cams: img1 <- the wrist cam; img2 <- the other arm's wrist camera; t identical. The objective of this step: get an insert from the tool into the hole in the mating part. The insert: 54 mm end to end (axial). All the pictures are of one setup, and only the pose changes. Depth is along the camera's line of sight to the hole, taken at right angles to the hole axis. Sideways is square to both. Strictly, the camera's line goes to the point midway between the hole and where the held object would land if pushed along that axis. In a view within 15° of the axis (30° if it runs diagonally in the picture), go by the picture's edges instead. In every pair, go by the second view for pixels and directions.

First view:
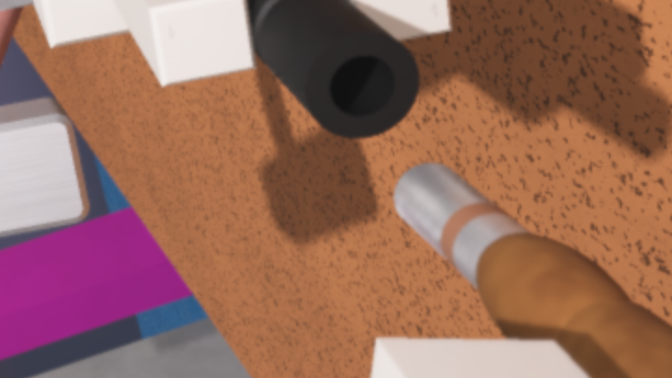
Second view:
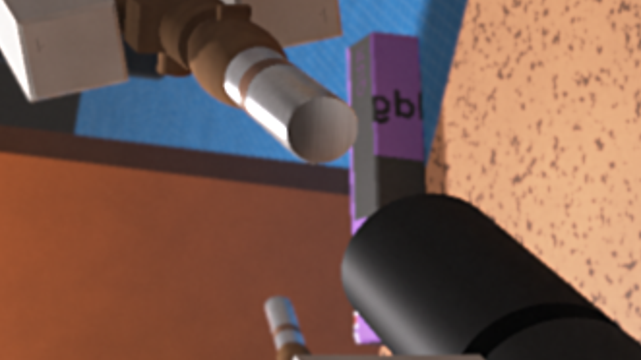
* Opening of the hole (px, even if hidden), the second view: [421, 265]

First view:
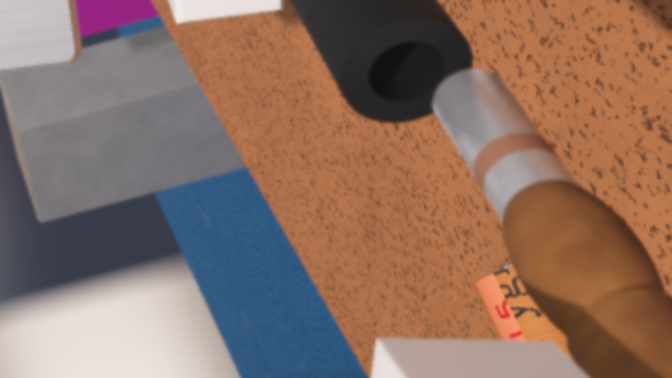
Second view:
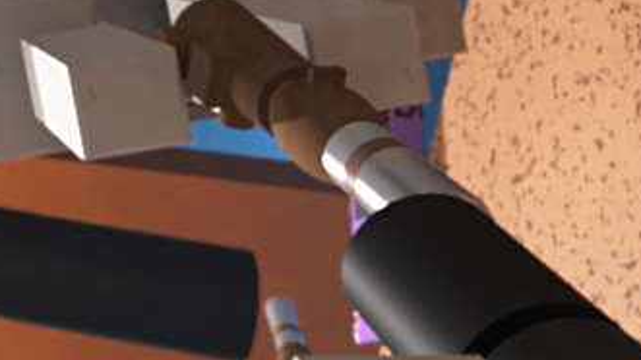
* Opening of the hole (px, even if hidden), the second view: [421, 265]

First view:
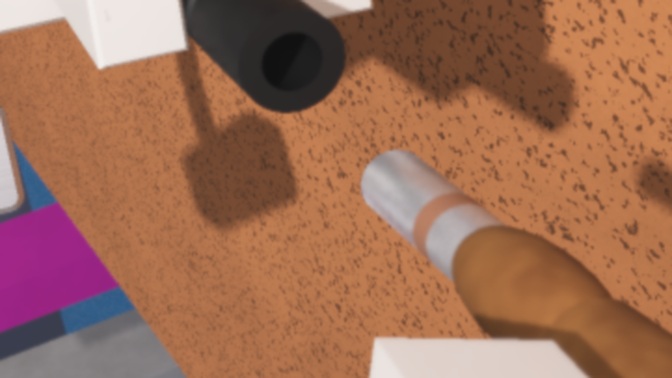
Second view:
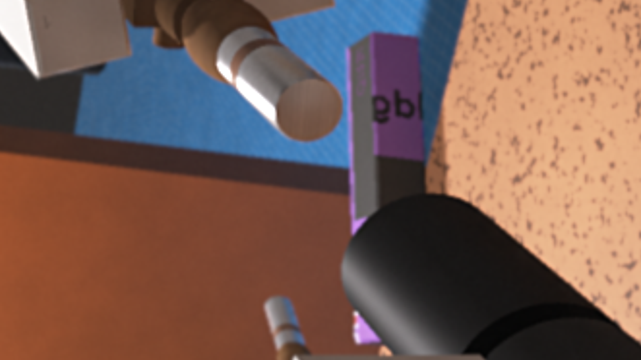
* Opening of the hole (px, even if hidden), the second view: [421, 265]

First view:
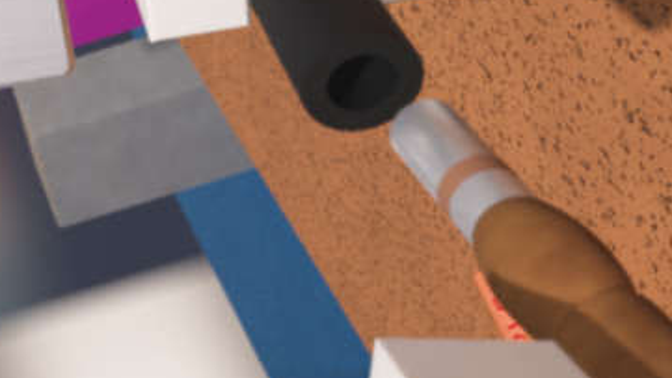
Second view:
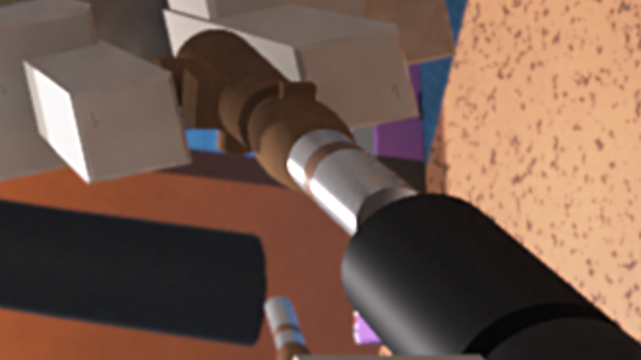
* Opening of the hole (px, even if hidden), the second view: [421, 265]

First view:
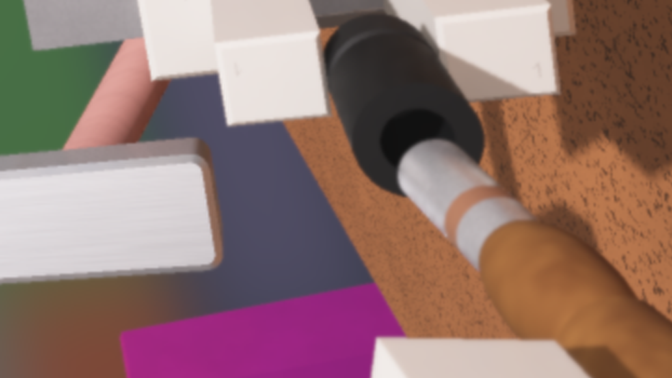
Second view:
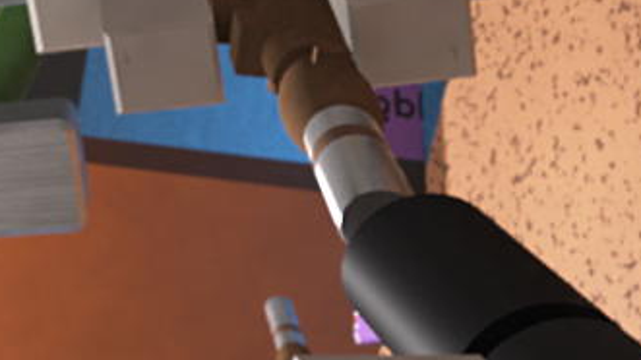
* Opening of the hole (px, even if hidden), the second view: [421, 265]

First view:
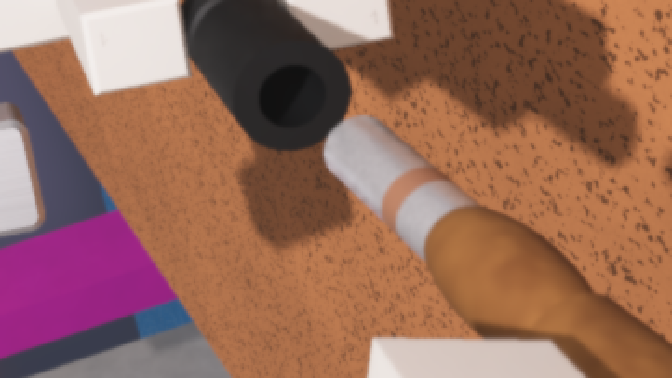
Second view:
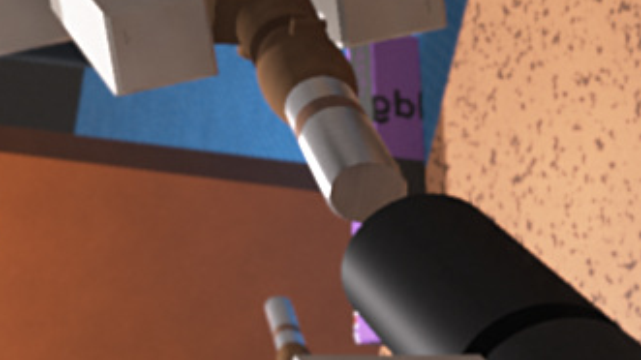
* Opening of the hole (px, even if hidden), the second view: [421, 265]
